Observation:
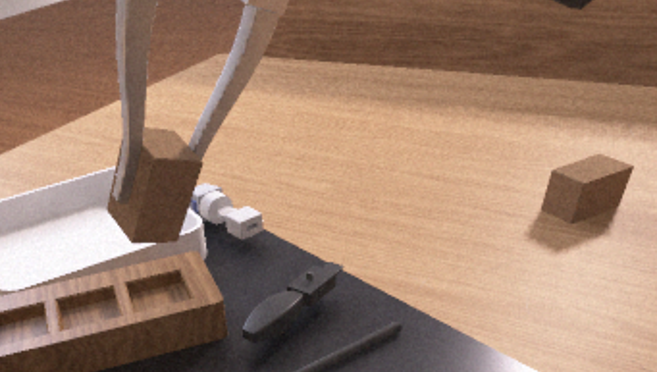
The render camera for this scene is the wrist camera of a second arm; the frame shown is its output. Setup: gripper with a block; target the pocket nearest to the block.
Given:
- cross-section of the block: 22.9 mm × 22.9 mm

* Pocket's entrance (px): [157, 290]
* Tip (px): [142, 227]
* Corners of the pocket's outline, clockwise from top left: [125, 282], [179, 270], [192, 297], [134, 312]
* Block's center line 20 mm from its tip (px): [153, 184]
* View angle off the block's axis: 60 deg
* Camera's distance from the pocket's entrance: 29.0 cm
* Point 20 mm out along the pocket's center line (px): [149, 251]
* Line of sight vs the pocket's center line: 60 deg
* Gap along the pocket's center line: 33 mm
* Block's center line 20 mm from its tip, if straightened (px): [131, 180]
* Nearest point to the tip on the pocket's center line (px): [142, 223]

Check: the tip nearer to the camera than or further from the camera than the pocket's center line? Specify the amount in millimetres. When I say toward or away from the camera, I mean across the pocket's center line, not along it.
Nearer, 4 mm

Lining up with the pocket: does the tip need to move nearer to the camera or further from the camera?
Further

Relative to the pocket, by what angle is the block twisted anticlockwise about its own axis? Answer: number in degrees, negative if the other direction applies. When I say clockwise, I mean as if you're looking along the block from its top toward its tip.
19

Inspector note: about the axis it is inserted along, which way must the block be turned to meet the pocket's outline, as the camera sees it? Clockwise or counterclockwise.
clockwise

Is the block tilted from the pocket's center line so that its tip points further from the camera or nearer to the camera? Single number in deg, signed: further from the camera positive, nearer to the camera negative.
9
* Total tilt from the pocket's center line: 27 deg
